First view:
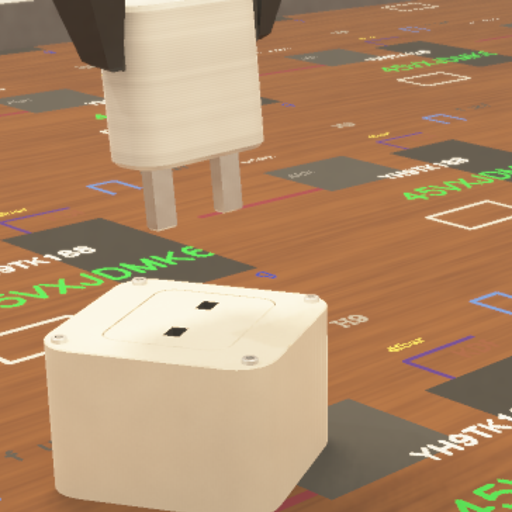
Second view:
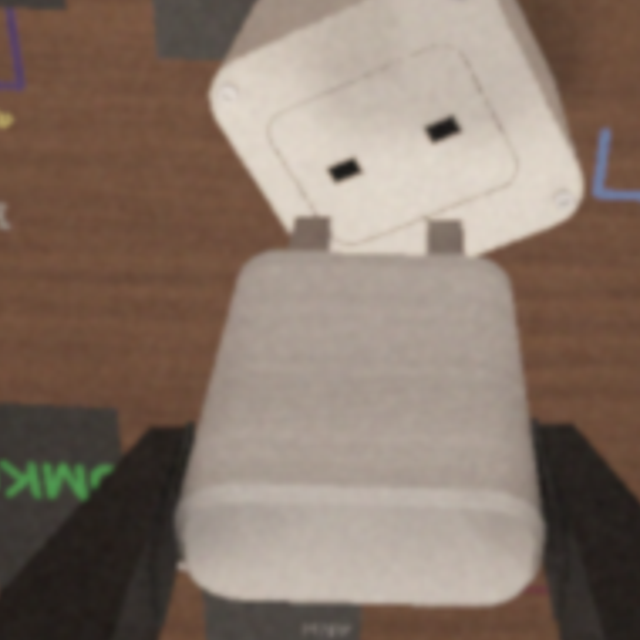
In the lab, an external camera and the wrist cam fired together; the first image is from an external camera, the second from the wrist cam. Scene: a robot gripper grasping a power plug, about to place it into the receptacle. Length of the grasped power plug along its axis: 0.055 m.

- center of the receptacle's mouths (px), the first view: (191, 318)
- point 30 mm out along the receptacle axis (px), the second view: (384, 245)
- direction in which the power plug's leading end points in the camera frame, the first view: [0.03, 0.93, 0.36]
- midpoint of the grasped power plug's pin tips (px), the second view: (379, 224)
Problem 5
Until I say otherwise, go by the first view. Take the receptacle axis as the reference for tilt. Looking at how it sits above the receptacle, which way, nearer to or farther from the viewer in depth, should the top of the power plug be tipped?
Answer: Toward the viewer
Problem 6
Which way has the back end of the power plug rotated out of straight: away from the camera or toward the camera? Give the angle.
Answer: Away from the camera, 2°
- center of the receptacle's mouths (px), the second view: (393, 150)
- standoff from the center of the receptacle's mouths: 27.0 mm
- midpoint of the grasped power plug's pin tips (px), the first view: (196, 219)
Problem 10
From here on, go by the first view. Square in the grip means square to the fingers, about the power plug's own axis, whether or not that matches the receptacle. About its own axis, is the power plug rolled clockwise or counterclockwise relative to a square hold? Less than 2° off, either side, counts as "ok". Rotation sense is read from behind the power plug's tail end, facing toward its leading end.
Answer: ok
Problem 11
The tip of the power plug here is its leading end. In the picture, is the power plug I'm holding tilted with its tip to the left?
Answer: No
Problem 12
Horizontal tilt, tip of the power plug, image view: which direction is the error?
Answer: Right
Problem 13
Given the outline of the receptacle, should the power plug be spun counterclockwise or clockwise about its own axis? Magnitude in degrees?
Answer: counterclockwise, 28°
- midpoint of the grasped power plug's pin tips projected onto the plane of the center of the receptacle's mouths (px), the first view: (200, 319)
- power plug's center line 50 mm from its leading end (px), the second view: (361, 511)
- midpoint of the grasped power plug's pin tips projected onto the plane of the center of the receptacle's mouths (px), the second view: (387, 141)
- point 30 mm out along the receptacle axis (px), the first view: (187, 207)
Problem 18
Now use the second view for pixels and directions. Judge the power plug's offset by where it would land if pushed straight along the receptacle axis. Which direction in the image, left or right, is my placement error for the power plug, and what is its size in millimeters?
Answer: Left, 1.3 mm
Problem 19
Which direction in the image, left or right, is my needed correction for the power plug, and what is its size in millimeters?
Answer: Right, 1.3 mm
